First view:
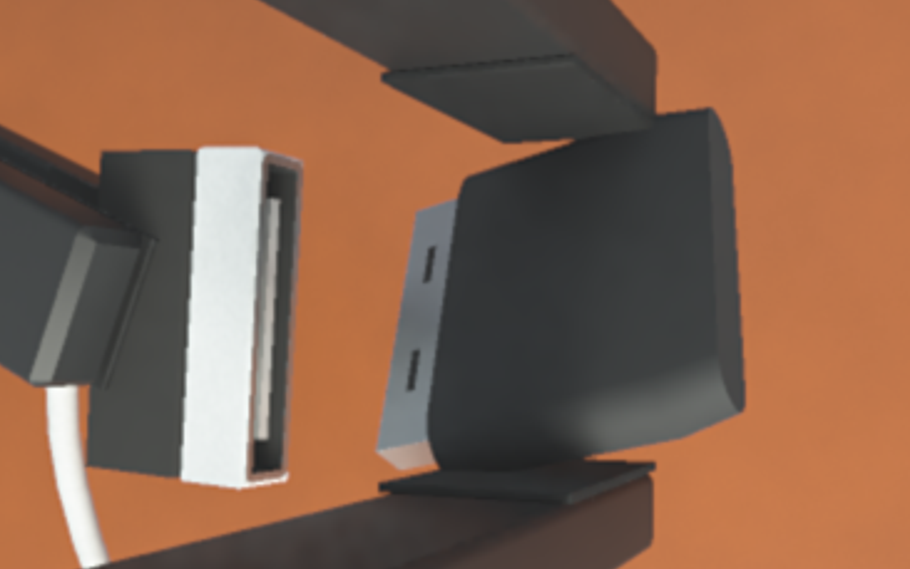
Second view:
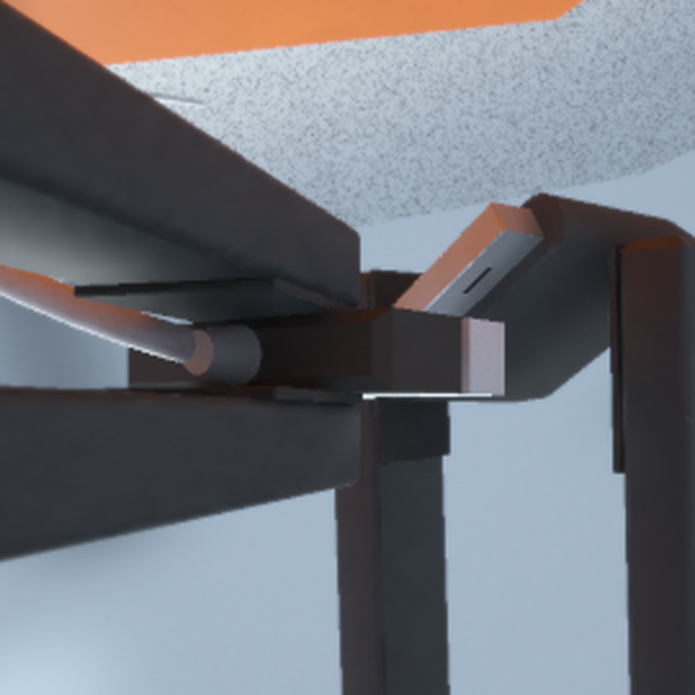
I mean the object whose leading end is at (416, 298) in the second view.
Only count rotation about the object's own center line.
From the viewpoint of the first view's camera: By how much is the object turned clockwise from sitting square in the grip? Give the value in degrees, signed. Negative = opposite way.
31
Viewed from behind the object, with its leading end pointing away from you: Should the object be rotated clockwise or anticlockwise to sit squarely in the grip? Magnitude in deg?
Anticlockwise, 31°
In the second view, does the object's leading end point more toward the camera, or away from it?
Toward
